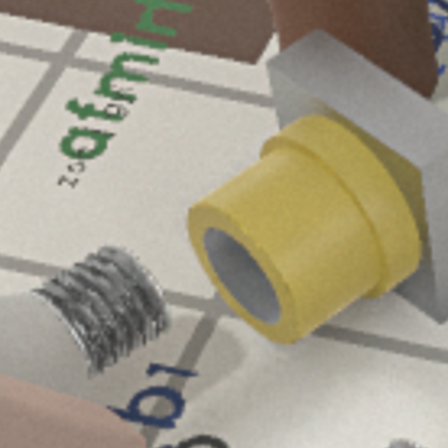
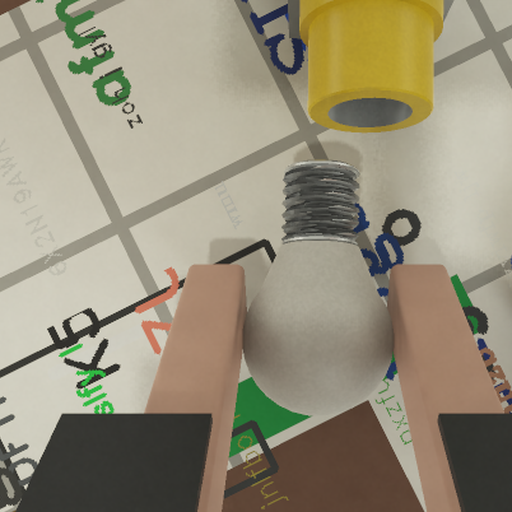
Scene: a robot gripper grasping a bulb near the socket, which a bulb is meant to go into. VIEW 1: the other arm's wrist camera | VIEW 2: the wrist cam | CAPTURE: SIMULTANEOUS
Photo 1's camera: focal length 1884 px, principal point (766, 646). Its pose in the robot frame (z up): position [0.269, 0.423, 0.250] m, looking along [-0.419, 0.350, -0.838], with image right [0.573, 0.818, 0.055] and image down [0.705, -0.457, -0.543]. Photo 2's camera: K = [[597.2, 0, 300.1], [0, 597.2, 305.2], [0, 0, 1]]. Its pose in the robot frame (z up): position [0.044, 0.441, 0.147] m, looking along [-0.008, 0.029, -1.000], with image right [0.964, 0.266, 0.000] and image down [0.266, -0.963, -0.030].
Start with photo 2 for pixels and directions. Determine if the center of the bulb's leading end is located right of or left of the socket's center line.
left
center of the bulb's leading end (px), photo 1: (140, 286)
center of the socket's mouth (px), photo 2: (369, 113)
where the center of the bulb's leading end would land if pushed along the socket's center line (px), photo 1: (200, 246)
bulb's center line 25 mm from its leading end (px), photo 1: (11, 365)
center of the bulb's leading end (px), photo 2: (321, 170)
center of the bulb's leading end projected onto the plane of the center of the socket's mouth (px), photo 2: (322, 113)
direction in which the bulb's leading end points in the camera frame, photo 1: [0.65, -0.59, 0.48]
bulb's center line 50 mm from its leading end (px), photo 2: (316, 402)
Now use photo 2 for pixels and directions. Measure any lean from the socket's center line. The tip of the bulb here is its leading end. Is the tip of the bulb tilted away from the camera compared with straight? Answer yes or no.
yes
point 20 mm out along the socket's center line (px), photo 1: (146, 343)
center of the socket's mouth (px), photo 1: (242, 276)
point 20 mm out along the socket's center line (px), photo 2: (369, 204)
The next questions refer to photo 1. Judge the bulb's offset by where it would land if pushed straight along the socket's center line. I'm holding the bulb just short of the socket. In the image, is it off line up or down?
up
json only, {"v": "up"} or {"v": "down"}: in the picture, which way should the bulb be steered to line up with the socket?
{"v": "down"}
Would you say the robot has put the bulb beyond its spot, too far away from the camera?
Yes
